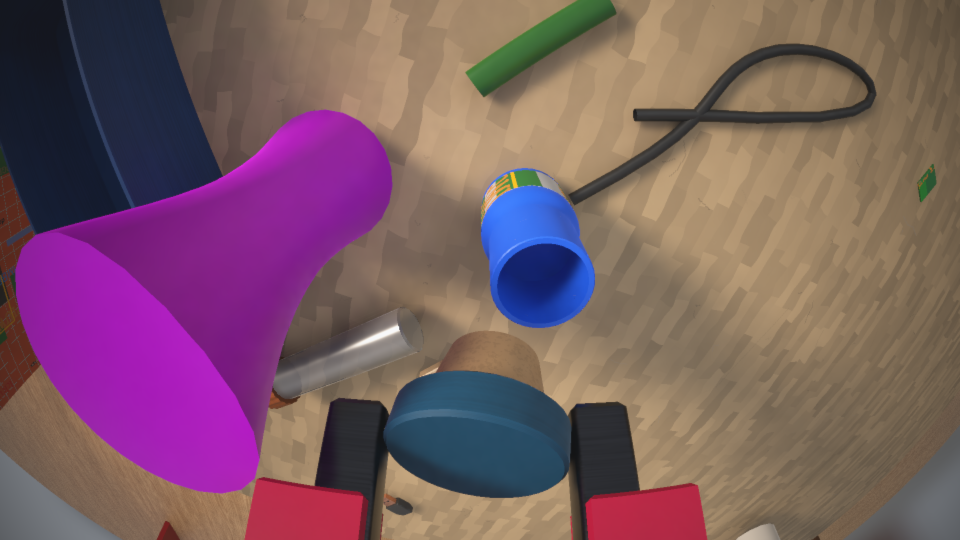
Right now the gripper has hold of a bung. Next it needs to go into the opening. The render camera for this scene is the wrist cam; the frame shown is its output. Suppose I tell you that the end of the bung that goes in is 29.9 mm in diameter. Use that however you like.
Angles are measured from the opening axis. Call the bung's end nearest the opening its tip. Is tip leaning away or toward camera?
toward

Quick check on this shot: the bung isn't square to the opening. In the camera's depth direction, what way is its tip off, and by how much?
Toward the camera, 7.8°

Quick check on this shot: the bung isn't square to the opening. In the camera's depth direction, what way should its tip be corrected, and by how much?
Away from the camera, 7.8°

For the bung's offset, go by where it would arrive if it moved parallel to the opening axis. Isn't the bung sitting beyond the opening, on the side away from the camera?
Yes

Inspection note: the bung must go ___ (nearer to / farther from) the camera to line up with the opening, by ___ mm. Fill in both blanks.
Nearer to, 2 mm

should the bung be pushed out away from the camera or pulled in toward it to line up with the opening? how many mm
pulled in toward the camera, 2 mm

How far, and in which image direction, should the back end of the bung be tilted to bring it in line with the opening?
10.6° to the right

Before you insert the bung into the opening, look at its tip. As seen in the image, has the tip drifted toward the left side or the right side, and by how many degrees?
The right side, 10.6 degrees

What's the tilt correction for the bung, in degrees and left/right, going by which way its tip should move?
10.6° left

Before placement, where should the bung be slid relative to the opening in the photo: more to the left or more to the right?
It should be slid more to the right.

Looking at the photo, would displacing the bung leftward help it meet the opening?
No

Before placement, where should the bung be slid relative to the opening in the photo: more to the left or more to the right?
It should be slid more to the right.
